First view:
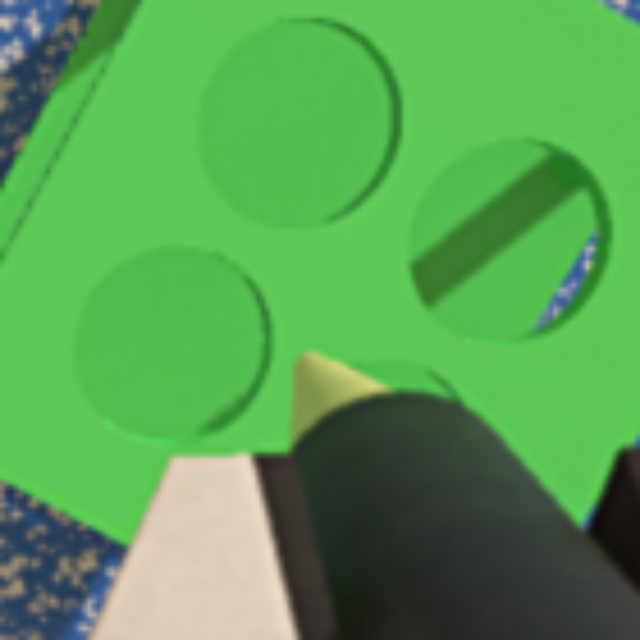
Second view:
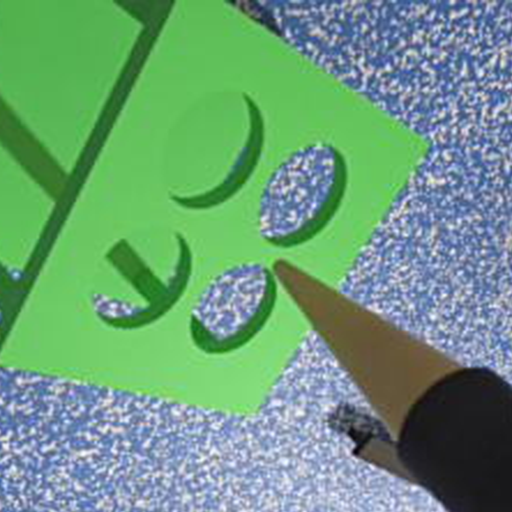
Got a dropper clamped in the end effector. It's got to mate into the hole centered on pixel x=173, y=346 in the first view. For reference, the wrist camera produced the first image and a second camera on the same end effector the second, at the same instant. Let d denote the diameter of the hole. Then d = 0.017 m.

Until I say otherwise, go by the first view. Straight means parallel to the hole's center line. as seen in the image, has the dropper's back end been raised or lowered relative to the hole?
it's been lowered.
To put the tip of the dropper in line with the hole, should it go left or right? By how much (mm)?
Left, 7 mm
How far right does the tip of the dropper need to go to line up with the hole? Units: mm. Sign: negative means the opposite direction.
-7
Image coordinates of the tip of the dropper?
(309, 367)
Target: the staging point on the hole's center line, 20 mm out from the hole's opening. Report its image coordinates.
(216, 372)
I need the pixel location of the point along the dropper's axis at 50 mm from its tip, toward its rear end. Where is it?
(429, 573)
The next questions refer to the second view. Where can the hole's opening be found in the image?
(213, 152)
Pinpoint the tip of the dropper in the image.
(279, 266)
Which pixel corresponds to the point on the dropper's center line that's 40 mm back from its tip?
(459, 430)
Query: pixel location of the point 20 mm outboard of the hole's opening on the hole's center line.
(297, 223)
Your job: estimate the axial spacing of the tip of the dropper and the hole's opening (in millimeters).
18 mm
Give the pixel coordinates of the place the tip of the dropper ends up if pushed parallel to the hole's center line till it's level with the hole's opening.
(207, 201)
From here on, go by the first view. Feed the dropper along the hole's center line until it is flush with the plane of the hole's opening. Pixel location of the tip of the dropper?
(260, 345)
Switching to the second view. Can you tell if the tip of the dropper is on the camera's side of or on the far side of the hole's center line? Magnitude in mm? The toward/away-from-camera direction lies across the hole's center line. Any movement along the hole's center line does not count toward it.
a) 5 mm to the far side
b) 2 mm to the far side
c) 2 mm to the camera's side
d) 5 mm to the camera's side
a
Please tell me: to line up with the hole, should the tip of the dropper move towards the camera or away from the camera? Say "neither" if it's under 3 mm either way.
Towards
